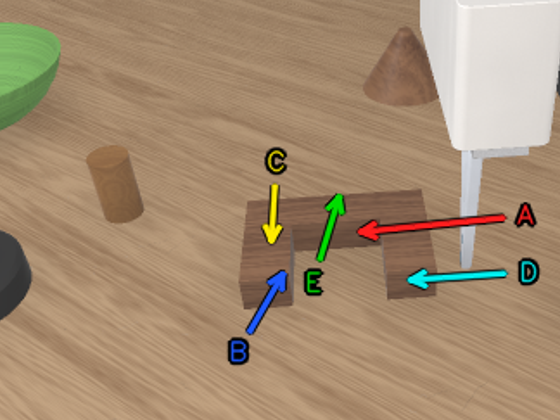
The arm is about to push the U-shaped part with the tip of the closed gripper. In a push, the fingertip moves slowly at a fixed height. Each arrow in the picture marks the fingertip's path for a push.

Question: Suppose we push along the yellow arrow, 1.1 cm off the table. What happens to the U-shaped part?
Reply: It slides, and turns counterclockwise by about 20° (seen from above).
